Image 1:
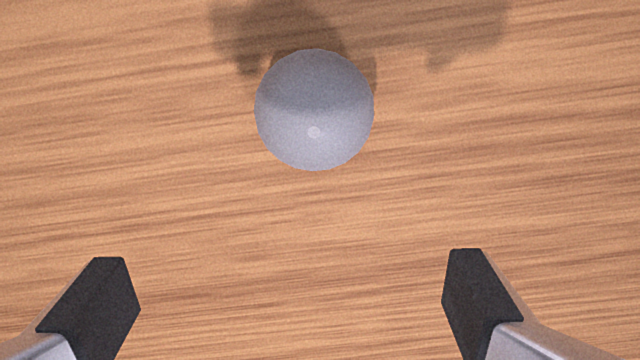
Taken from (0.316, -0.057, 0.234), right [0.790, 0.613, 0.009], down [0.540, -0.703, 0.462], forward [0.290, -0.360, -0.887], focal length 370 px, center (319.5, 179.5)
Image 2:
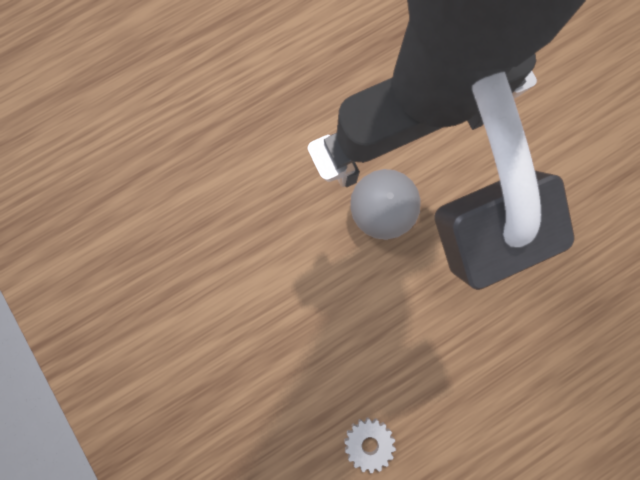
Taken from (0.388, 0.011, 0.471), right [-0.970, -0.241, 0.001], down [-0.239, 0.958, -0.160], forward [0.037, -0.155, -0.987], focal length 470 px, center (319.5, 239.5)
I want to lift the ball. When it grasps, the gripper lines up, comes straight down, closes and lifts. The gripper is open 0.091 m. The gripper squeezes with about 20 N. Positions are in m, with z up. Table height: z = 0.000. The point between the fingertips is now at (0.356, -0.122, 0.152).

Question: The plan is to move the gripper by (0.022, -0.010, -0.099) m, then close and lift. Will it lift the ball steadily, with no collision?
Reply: No.

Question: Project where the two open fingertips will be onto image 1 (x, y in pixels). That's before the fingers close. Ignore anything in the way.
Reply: (240, 186) and (403, 182)

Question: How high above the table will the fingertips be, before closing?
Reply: 0.053 m

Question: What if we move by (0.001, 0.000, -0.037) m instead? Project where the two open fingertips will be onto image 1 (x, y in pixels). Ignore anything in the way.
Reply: (179, 217) and (417, 211)

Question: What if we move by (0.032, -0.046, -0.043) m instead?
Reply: (196, 309) and (392, 305)

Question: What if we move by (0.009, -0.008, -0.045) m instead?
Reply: (193, 228) and (412, 223)

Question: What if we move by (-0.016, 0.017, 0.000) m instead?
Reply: (106, 217) and (451, 209)

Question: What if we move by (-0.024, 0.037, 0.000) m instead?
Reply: (106, 143) and (489, 134)

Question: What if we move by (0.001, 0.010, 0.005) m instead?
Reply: (145, 276) and (481, 268)

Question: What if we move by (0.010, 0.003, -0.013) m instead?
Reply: (183, 264) and (460, 258)
